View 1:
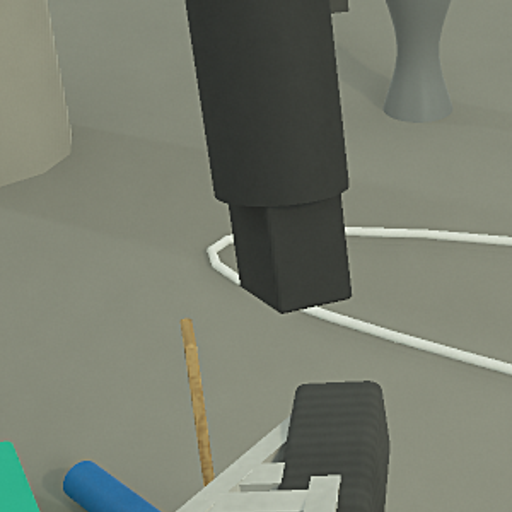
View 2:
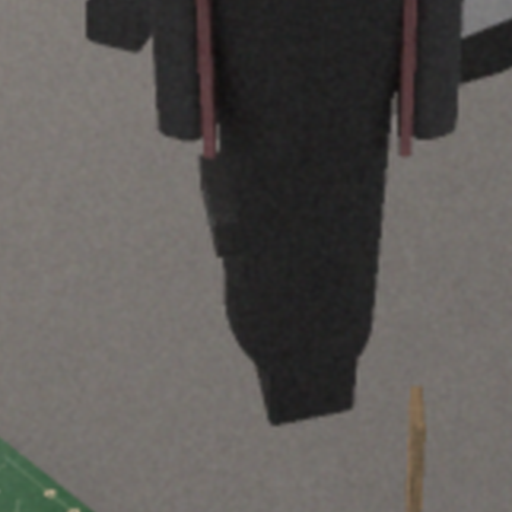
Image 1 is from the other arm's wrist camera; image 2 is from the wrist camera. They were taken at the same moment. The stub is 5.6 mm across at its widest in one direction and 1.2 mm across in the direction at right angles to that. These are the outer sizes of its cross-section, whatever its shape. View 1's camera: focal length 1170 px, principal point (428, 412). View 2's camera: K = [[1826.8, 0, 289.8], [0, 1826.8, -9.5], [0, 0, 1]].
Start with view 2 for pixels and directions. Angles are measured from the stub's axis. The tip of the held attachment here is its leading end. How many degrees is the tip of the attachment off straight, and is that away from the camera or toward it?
16°, away from the camera
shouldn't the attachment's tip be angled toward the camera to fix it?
yes
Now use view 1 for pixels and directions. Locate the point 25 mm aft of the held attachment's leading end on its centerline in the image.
(262, 41)
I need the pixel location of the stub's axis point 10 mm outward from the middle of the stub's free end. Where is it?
(176, 247)
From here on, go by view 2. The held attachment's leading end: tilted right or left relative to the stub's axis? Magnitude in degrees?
Left, 2°
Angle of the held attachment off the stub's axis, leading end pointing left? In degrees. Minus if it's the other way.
2
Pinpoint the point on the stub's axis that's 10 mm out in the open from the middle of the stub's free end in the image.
(421, 330)
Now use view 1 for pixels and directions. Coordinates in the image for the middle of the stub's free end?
(187, 331)
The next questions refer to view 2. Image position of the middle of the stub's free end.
(417, 406)
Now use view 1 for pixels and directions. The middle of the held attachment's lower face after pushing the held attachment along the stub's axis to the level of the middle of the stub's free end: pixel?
(297, 327)
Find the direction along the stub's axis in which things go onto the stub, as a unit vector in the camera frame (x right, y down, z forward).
[-0.01, 0.79, 0.61]
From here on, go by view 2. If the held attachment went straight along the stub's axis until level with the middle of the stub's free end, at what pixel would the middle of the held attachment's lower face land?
(297, 391)
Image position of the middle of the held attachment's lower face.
(297, 360)
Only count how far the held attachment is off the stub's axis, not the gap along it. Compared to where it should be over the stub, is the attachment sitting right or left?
left
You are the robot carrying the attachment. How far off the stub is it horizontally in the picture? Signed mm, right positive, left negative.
-11.3 mm
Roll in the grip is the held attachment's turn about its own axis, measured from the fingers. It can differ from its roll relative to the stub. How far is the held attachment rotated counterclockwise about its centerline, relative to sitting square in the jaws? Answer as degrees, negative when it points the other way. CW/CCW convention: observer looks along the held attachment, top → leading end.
13
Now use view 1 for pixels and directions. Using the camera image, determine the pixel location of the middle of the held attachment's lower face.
(295, 293)
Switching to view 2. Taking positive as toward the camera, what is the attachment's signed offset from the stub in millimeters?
-1.6 mm
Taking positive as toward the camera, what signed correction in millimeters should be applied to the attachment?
+1.6 mm
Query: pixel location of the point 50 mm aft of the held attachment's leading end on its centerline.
(306, 32)
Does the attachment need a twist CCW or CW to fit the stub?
It needs a 13° twist CW.
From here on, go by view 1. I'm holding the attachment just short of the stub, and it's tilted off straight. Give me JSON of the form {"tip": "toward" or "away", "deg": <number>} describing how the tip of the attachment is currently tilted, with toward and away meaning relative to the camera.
{"tip": "toward", "deg": 16}
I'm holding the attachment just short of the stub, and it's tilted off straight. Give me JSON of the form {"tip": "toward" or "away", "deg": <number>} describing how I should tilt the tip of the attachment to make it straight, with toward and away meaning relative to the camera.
{"tip": "away", "deg": 16}
